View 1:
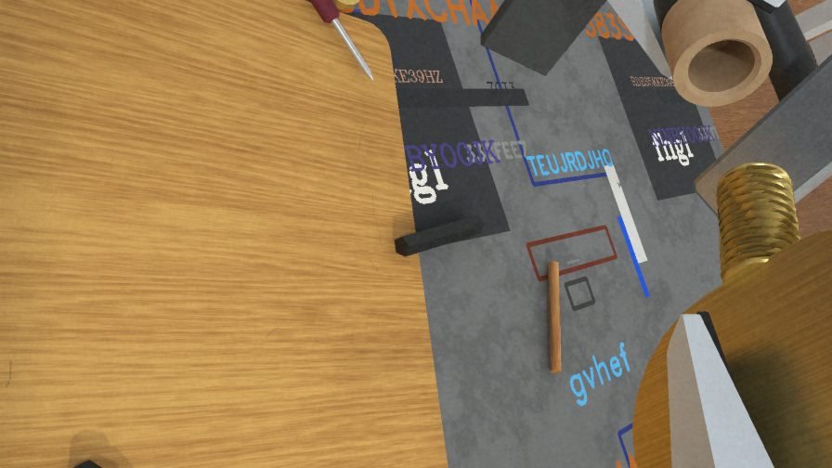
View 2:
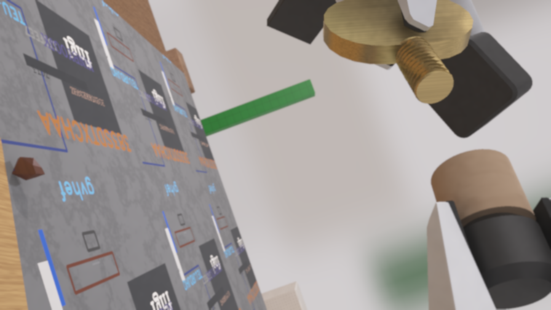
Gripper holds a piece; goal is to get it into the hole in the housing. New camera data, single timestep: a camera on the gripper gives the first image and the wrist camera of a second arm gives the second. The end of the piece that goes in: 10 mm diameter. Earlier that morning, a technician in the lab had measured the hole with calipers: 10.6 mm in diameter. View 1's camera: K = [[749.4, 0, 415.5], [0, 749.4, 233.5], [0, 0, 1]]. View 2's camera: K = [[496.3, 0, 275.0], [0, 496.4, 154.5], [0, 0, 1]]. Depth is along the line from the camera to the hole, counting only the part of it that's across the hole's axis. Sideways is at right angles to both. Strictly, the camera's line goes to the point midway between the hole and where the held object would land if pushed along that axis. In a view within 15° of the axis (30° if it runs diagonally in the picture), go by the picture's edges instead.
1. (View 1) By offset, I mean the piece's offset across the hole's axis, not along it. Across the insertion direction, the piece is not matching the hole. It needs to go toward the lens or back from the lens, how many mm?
Back from the lens, 2.3 mm.

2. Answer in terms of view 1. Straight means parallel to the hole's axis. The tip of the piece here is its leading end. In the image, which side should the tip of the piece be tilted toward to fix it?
Left

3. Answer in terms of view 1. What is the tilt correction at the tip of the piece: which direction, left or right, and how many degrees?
Left, 7.9°

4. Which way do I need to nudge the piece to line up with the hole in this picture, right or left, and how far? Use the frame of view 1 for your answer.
Right, 0.9 mm

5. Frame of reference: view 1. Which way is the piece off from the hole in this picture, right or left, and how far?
Left, 0.9 mm

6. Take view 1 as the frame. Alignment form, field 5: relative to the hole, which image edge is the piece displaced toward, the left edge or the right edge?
Left edge
